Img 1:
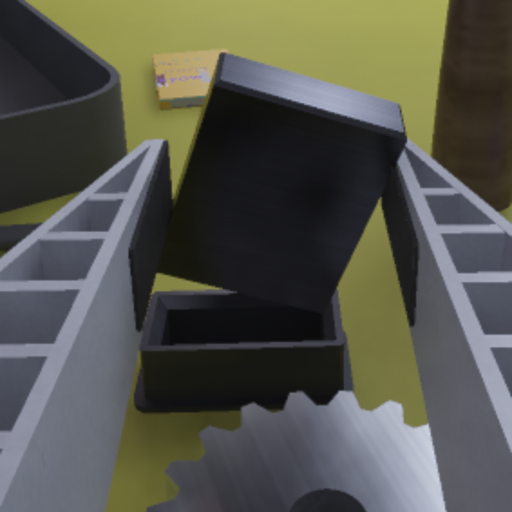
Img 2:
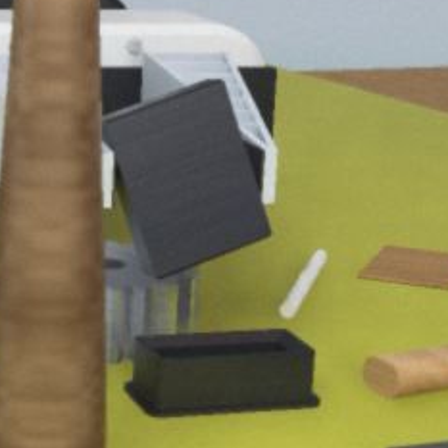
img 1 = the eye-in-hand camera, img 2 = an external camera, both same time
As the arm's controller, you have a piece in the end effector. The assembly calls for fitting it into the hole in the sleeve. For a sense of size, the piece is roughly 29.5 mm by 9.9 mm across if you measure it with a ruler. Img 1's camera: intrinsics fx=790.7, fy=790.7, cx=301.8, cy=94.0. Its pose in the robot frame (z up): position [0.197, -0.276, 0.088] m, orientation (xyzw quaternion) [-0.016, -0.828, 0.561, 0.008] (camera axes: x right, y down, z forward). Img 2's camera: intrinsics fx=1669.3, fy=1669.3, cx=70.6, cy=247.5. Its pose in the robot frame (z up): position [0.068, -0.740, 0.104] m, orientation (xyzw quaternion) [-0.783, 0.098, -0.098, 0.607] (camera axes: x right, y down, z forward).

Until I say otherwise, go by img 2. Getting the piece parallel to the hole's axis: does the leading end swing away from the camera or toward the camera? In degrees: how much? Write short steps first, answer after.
If it were straight, the piece would be seen about 76° from end-on
It's seen about 78° from end-on
Its top leans 78 - 76 = 2° away from the camera, so its leading end points toward the camera
Answer: away, 2°
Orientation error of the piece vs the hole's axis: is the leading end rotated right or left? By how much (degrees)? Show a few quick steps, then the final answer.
Leading end at (208, 256)
30 mm back along its center line: (169, 133)
If it were straight, that would be at (215, 128)
The difference has a component of 46.5 px left
At about 4.41 px/mm, that's 46.5 / 4.41 = 10.5 mm
Its top leans asin(10.5 / 30) = 20° that way, so its leading end points right
Answer: right, 20°
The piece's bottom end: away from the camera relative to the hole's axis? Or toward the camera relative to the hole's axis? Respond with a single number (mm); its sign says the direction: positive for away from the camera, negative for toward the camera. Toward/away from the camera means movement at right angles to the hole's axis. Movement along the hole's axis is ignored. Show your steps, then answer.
Img 2: leading end at (208, 256), hole at (224, 343)
Img 1: leading end at (241, 275), hole at (243, 316)
Let g be the gap along the axis, d the offset away from img 2's camera, and s the offset to the right in img 2
s ≈ -4.8 mm
In img 2 it looks 19.9 mm out along the axis: 0.96 g + 0.3 d = 19.9
In img 1 it looks 6.9 mm out along the axis: 0.8 g - 0.55 d + 0.26 s = 6.9
Solving: g = 17.4 mm, d = 10.5 mm
Answer: 10.5
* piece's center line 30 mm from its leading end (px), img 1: (296, 136)
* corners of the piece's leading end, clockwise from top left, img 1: (165, 239), (317, 277), (318, 312), (157, 273)
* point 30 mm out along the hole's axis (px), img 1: (238, 179)
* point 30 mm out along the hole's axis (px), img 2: (232, 215)
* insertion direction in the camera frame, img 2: [-0.03, 0.97, 0.24]
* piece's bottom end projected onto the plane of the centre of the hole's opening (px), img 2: (204, 329)
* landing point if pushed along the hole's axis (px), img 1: (244, 357)
